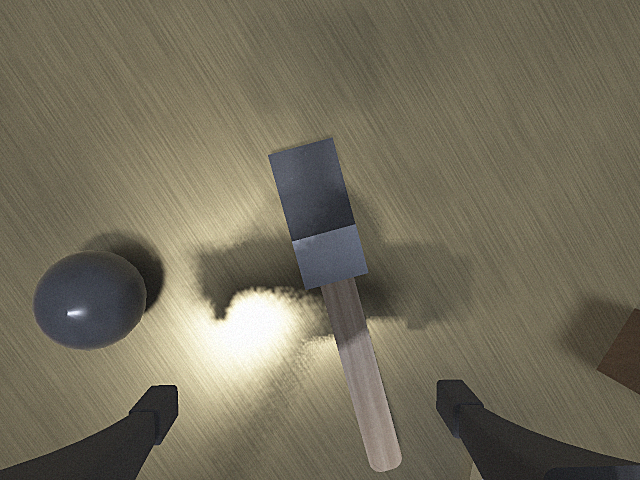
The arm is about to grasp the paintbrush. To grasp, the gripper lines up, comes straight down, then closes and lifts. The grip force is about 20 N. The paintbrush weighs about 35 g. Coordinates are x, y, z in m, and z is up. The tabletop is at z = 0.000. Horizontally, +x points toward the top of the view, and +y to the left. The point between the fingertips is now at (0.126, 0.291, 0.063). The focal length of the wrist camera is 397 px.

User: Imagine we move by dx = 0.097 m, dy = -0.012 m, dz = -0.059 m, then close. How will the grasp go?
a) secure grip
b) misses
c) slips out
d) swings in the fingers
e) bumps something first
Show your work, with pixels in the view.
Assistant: Open fingertips: (232, 165) and (427, 165)
Their height above the table: 0.004 m
Way in: clear.
The fingers overlap it by 0.008 m from their tips.
Width at the pads: 0.035 m
Once gripped, the pads press on it about 10° from head-on.
Weight: about 35 g
Center of mass: (339, 289), 0.068 m horizontally from the middle of where it's gripped
The pads can hold that.
Answer: a

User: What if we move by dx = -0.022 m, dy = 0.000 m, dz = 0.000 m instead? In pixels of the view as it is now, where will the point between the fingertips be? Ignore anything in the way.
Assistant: (308, 450)

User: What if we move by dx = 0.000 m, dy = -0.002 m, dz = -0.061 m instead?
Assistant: (312, 343)

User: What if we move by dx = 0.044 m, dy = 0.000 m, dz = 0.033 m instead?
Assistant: (308, 311)

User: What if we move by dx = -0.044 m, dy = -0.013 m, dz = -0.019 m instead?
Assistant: (338, 469)
